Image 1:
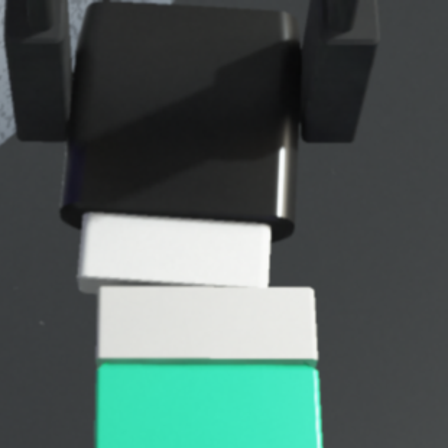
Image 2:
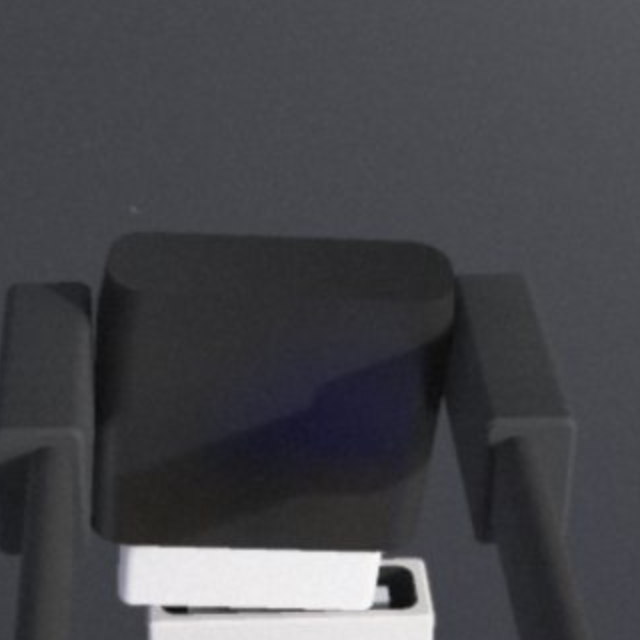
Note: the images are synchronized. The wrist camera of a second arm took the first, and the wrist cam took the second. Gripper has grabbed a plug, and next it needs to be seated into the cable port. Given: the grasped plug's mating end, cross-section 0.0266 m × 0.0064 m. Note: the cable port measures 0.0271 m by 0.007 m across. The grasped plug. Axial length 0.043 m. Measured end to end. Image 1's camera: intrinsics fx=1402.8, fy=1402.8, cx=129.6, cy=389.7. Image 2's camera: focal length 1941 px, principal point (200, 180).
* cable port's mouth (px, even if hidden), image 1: (204, 302)
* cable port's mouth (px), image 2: (288, 589)
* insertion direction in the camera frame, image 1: [-0.01, 0.91, -0.41]
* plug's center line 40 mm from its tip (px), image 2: (278, 294)
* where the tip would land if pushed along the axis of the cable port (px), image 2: (245, 594)
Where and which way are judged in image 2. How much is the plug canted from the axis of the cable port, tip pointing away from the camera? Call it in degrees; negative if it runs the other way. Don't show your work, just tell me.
7
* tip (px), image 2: (245, 584)
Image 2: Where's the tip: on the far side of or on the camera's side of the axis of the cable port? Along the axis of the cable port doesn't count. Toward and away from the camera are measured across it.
camera's side
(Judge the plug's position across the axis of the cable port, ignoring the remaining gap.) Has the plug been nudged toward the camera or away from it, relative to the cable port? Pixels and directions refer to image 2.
Toward it
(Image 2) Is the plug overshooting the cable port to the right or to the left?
left
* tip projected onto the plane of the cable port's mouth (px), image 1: (171, 299)
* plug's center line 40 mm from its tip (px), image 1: (189, 41)
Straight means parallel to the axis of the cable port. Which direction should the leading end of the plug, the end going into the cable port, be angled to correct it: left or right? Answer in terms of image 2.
right
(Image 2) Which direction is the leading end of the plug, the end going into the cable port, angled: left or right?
left
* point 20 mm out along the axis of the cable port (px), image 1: (202, 181)
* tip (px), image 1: (171, 291)
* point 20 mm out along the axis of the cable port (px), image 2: (290, 438)
